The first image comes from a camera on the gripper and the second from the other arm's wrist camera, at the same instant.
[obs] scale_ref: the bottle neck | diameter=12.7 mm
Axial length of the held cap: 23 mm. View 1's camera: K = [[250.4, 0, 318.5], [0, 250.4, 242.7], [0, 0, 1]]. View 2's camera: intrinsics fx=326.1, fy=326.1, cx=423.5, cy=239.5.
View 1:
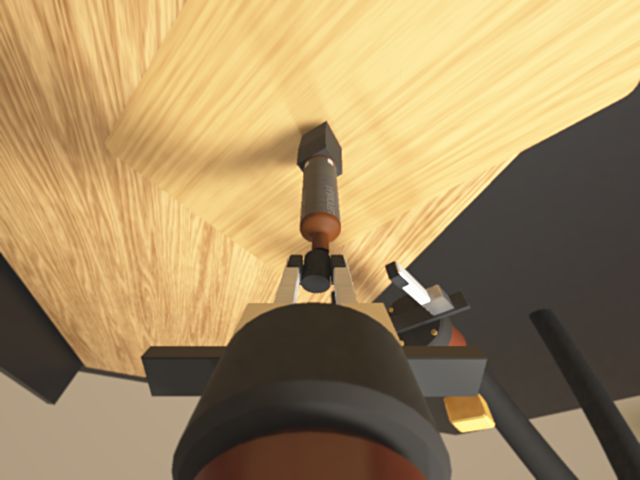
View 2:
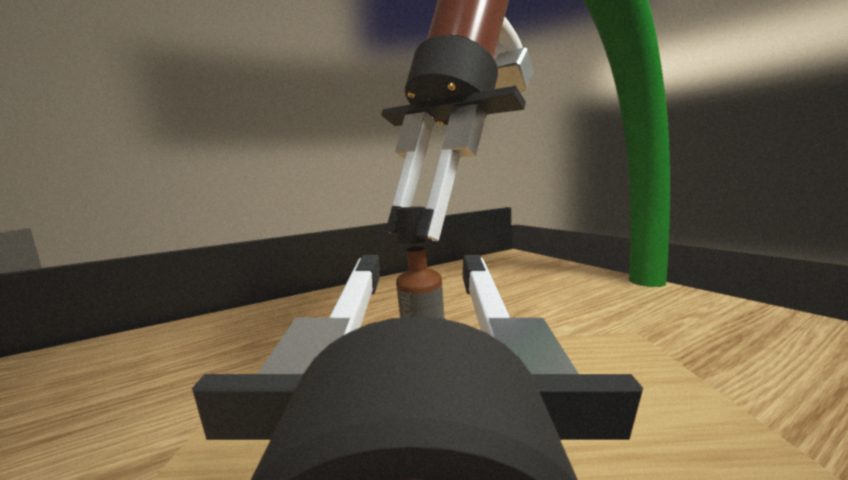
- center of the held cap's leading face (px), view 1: (317, 259)
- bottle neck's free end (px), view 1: (320, 252)
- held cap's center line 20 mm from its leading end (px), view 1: (315, 281)
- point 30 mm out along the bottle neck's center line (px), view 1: (320, 289)
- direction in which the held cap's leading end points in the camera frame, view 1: [0.04, -0.67, 0.74]
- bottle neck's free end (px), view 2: (416, 248)
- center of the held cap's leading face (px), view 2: (412, 241)
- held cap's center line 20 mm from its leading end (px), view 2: (410, 211)
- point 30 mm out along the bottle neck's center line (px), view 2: (411, 205)
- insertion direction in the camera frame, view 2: [0.08, 0.95, 0.29]
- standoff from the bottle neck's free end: 5.2 mm
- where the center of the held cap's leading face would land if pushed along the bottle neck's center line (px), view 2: (412, 248)
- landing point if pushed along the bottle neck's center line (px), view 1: (317, 253)
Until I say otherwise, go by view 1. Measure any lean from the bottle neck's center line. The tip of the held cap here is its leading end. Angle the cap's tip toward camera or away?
toward
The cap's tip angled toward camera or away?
away
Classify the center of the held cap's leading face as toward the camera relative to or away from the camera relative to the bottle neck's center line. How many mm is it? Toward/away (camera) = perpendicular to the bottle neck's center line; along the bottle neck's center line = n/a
away, 0.8 mm
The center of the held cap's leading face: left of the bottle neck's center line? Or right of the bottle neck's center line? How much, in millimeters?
left, 2.1 mm
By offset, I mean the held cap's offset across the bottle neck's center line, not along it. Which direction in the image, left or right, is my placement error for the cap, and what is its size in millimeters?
Left, 2.1 mm
